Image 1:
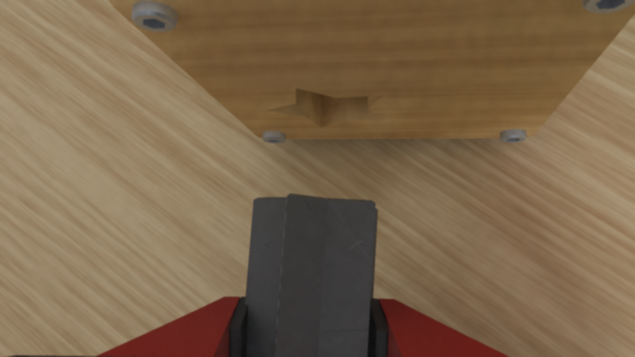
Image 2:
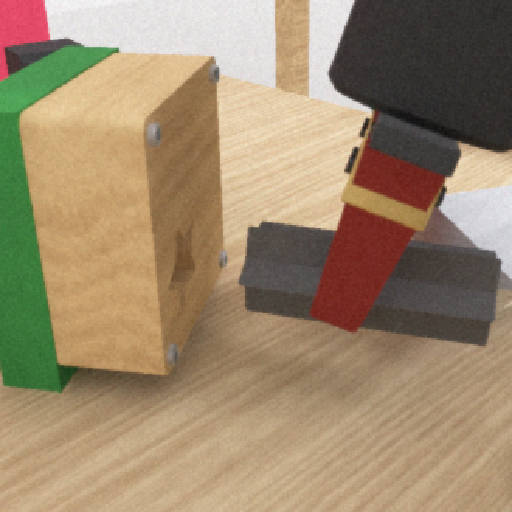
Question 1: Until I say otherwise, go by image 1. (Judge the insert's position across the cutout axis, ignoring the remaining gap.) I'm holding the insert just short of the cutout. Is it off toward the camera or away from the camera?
It's off toward the camera.
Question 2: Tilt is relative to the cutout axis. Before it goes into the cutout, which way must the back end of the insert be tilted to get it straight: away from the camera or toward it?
The back end must be tilted 3.0° toward the camera.
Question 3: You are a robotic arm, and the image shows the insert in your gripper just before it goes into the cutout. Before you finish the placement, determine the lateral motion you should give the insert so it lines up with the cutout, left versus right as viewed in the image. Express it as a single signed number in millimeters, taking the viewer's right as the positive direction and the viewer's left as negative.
+1 mm
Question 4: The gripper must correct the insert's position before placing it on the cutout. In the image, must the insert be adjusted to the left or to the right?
To the right
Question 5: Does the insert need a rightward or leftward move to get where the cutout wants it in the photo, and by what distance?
Rightward, 1 mm
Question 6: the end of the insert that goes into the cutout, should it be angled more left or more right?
left
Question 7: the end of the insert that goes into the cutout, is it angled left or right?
right
